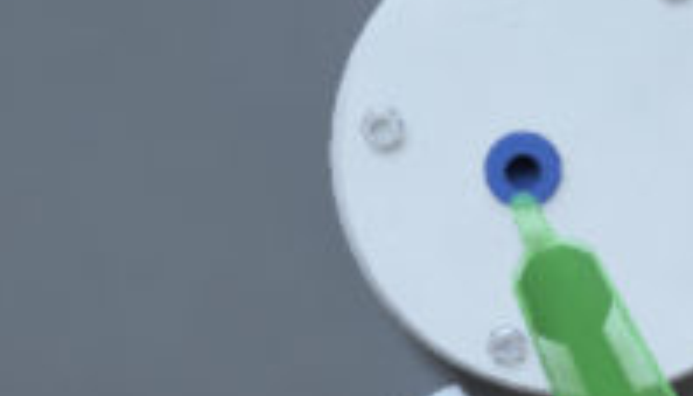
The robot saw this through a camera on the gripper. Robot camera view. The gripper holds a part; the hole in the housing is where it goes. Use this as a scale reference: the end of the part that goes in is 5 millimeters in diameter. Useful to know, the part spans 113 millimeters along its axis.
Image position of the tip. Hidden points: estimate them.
[523, 206]
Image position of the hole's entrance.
[523, 172]
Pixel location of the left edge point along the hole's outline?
[504, 172]
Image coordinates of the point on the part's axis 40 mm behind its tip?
[587, 342]
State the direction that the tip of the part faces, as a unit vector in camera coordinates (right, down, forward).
[-0.20, -0.45, 0.87]
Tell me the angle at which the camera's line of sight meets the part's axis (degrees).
26°
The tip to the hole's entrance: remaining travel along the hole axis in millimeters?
Hard to tell when looking along the axis: about 0 to 20 mm. A look from the side would help.
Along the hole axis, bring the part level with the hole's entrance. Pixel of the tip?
[523, 186]
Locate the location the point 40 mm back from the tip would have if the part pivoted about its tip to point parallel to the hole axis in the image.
[524, 303]
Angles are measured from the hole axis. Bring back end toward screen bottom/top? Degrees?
Toward screen top, 7°
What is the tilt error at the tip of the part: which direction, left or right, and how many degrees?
Left, 11°
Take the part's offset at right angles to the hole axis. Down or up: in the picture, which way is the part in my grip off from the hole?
down
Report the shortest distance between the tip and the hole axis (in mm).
2.3 mm
